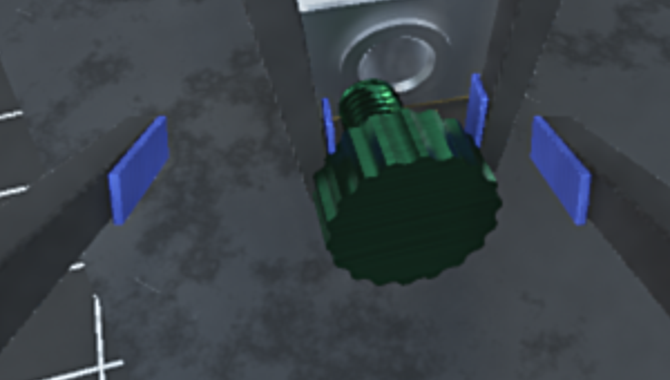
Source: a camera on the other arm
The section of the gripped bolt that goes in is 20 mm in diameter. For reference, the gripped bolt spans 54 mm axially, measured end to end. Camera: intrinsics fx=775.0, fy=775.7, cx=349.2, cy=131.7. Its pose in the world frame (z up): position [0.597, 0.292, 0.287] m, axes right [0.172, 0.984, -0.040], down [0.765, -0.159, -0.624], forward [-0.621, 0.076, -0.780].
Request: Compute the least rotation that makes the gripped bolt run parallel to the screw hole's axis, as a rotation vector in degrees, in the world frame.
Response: [0, 11, -3]
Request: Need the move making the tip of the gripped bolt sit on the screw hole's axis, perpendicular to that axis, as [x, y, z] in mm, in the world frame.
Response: [0.0, 11.8, 1.8]
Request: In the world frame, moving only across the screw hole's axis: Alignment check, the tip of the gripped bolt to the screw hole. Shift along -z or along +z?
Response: +z
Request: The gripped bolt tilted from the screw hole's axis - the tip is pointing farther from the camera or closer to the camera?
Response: farther
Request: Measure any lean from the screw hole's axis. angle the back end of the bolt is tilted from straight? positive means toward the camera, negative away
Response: +10°
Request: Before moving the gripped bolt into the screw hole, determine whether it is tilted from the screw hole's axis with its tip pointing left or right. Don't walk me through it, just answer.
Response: left
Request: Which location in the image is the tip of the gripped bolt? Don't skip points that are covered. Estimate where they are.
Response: (367, 102)
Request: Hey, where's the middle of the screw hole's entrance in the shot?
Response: (396, 66)
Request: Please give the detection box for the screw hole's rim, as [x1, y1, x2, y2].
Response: [364, 41, 429, 88]
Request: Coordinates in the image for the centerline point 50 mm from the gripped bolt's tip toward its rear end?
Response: (410, 214)
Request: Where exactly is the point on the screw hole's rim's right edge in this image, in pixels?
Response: (428, 57)
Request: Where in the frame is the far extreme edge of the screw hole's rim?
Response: (401, 87)
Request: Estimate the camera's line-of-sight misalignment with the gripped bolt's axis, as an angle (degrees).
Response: 39°
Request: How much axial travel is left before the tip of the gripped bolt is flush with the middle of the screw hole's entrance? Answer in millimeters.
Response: 11.9 mm
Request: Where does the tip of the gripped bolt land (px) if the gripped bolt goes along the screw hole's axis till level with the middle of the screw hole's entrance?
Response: (360, 75)
